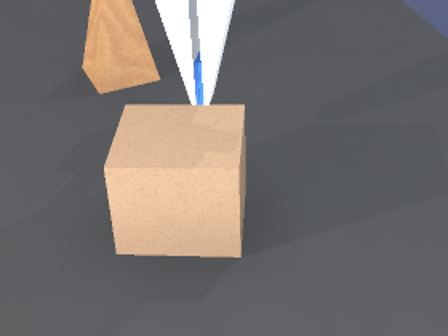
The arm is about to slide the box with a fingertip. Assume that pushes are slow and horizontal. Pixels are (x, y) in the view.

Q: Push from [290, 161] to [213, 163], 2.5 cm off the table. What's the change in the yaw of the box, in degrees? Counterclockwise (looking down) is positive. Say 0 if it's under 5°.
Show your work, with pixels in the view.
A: In the view, it goes mostly left.
The center of mass is at [181, 178].
The push's line passes above the center of mass.
Pushing left, above the center of mass, turns it counterclockwise.
Answer: 15
